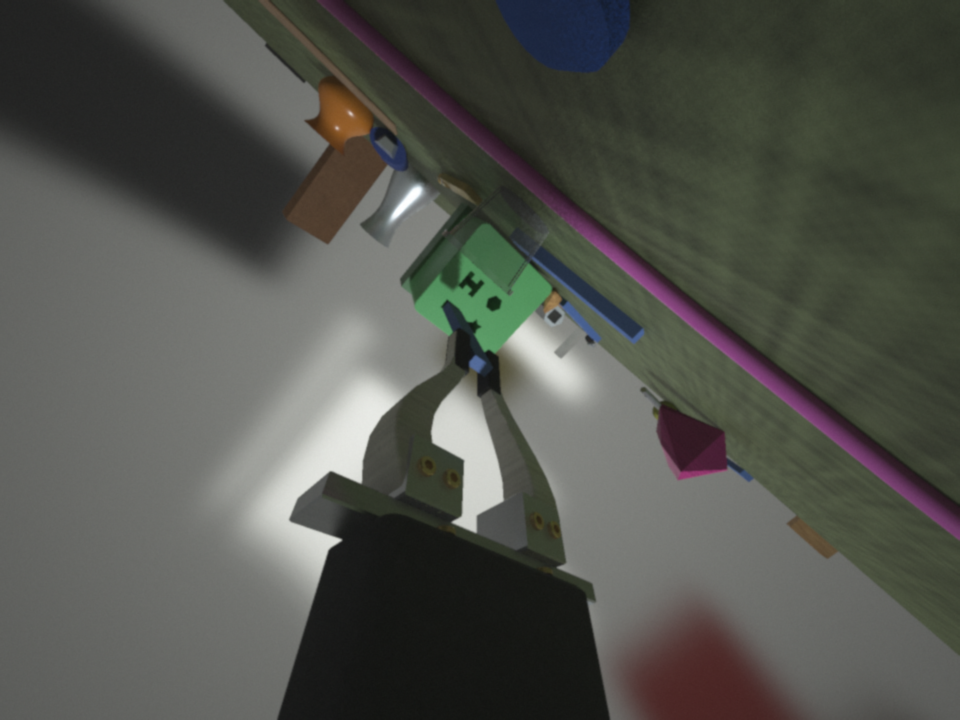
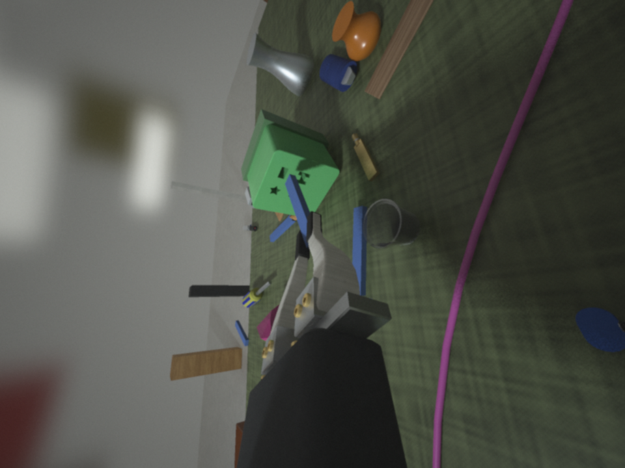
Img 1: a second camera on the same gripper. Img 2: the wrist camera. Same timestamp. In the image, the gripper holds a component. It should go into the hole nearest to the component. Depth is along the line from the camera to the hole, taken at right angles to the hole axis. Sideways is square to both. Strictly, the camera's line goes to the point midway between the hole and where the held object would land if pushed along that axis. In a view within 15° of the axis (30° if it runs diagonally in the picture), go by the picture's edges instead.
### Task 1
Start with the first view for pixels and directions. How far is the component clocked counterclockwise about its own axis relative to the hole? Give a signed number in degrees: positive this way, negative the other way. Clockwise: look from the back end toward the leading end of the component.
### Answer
1
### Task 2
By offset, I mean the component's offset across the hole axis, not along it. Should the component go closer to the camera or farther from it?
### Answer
Farther
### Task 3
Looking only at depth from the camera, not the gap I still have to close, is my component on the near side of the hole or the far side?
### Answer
It's on the near side.
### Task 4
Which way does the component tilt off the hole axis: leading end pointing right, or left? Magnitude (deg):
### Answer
0°
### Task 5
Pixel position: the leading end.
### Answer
(452, 310)
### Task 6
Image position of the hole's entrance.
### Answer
(450, 308)
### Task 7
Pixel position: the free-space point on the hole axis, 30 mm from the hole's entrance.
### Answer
(459, 326)
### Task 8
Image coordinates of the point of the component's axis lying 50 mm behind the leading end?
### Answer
(470, 346)
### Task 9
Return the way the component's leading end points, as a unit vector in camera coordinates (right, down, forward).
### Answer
[-0.23, -0.45, 0.86]
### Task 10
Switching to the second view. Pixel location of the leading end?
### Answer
(290, 179)
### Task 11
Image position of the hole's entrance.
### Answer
(283, 173)
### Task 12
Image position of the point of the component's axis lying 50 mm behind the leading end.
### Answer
(305, 222)
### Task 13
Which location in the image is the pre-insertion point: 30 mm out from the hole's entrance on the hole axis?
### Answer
(290, 194)
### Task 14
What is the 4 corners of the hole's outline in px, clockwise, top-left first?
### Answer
(282, 166), (288, 168), (283, 179), (277, 177)
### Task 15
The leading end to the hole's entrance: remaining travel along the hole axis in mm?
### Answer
13.8 mm
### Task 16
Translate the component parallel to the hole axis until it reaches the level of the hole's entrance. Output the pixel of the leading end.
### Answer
(286, 170)
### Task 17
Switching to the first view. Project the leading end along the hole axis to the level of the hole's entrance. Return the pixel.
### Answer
(448, 302)
